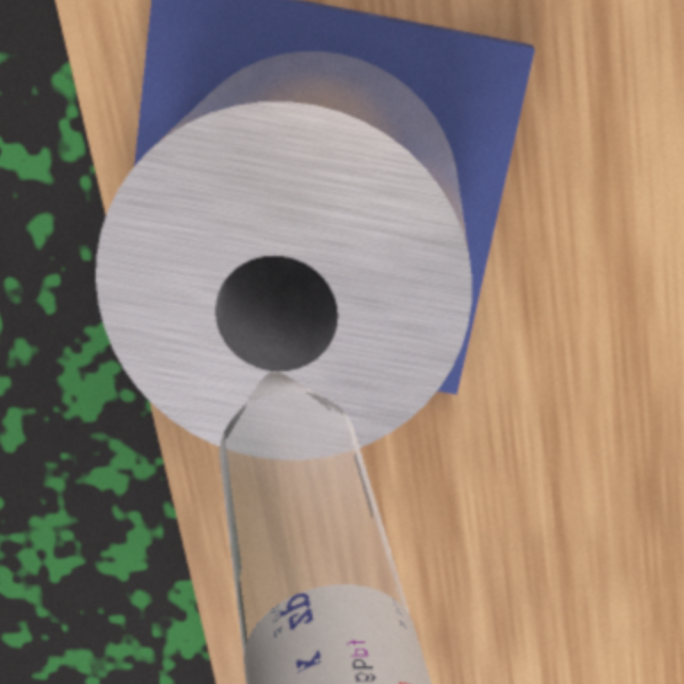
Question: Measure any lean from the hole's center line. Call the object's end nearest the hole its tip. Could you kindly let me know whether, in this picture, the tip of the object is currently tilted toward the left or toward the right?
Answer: The tip is tilted toward the left.

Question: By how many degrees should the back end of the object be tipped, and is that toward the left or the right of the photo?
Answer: 14.5°, toward the left.

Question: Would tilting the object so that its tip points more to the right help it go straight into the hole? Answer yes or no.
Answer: yes

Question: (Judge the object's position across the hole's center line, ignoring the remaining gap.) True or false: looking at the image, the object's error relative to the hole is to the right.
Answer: True

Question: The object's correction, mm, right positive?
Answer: -3 mm

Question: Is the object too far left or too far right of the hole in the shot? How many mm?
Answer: Right, 3 mm

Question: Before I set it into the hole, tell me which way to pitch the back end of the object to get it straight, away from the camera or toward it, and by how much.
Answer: Toward the camera by 4.4°
